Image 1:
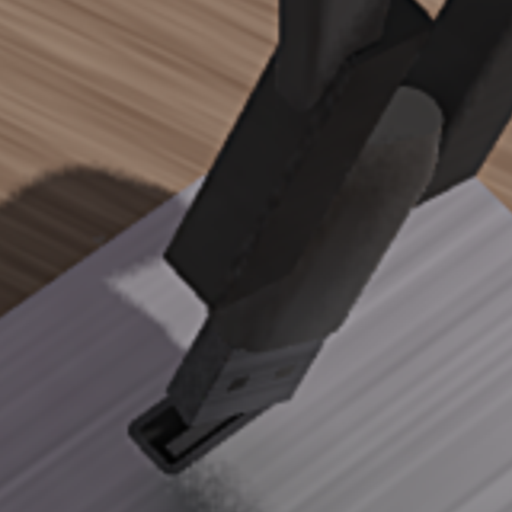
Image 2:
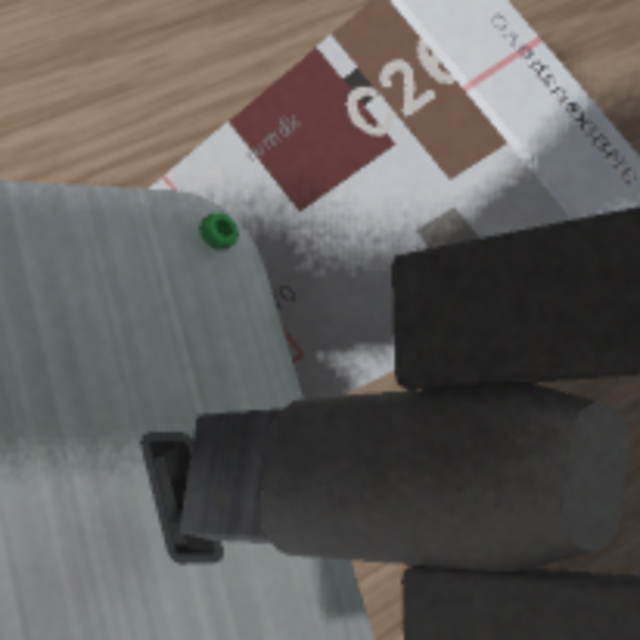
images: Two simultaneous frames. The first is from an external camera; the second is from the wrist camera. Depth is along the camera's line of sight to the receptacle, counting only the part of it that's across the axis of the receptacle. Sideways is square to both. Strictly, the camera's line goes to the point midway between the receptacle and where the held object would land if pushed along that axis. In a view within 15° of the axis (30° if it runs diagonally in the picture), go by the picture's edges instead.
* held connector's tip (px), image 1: (227, 396)
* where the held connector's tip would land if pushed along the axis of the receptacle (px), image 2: (163, 498)
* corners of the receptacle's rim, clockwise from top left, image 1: (136, 430), (236, 358), (270, 395), (170, 467)
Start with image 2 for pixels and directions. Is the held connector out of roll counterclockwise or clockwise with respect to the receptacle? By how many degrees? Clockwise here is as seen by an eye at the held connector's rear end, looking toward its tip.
clockwise, 12.3°
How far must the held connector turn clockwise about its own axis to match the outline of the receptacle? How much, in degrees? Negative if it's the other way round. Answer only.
-12.3
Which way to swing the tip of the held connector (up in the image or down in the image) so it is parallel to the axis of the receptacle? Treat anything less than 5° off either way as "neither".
down
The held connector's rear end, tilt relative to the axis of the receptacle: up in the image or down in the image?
down
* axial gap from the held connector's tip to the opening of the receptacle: 7 mm
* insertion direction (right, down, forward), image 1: [-0.01, 0.51, 0.86]
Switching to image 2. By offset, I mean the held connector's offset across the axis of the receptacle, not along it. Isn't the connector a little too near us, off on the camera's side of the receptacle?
Yes
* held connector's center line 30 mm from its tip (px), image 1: (347, 189)
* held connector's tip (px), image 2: (205, 477)
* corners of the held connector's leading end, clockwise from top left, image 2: (195, 413), (233, 422), (215, 541), (177, 532)
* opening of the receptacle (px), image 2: (181, 497)
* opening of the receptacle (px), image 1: (203, 412)
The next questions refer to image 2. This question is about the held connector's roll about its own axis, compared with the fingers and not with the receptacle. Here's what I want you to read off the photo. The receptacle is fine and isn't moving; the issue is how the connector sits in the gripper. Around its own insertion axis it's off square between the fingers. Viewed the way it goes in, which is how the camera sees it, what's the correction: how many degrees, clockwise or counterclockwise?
12.3 degrees counterclockwise
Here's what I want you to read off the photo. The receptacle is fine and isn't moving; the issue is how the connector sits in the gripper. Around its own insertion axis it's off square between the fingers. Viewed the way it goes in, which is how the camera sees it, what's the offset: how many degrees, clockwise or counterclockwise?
12.3 degrees clockwise
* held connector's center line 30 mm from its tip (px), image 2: (471, 476)
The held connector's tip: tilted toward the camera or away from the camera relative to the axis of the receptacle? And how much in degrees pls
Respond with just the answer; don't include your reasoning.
away, 7.7°
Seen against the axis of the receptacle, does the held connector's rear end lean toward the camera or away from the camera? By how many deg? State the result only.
toward, 7.7°
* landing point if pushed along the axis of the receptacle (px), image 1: (220, 429)
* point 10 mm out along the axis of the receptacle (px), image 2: (247, 465)
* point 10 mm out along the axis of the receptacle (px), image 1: (214, 362)
